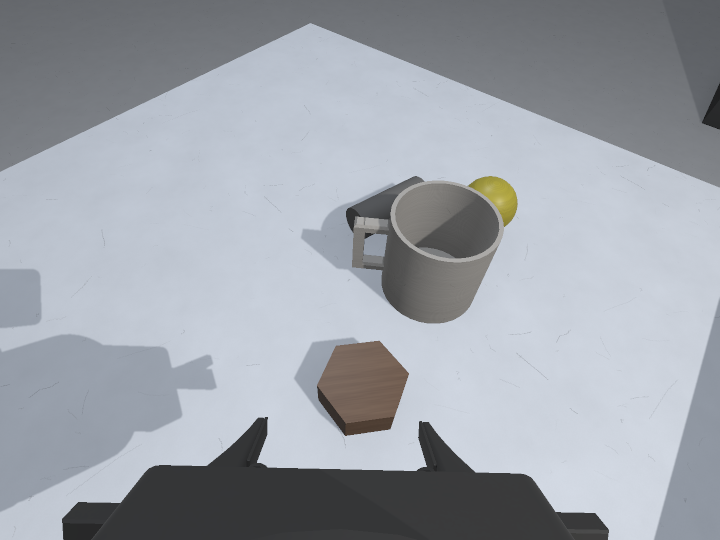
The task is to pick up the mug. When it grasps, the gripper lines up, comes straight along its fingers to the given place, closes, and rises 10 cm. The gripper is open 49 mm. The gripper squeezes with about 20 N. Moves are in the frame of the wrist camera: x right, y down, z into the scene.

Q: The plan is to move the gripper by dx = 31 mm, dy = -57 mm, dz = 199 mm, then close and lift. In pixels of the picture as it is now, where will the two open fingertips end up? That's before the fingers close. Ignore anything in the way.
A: (361, 261) and (422, 264)

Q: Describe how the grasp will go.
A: A finger hits the mug on the way in.
